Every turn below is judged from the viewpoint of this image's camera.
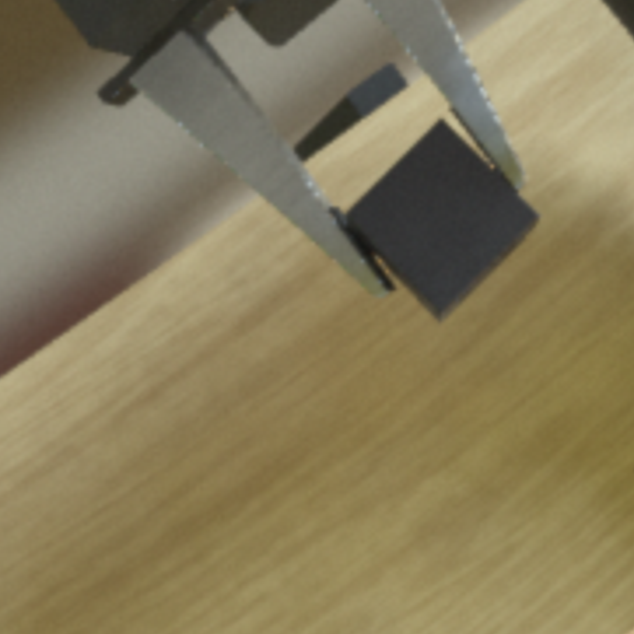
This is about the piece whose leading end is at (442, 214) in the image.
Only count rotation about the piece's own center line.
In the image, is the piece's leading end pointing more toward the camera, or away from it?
Toward
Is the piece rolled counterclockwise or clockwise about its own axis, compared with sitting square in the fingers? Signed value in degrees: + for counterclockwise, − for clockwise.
8.6
